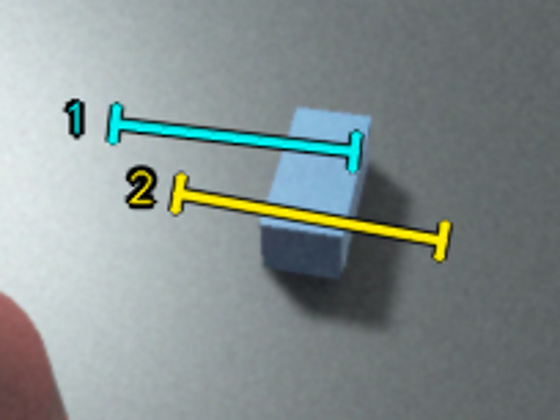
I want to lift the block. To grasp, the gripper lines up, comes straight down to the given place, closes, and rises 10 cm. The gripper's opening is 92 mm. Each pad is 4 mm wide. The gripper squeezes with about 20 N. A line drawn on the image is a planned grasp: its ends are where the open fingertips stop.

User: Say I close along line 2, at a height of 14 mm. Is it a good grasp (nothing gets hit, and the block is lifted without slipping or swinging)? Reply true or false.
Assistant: true
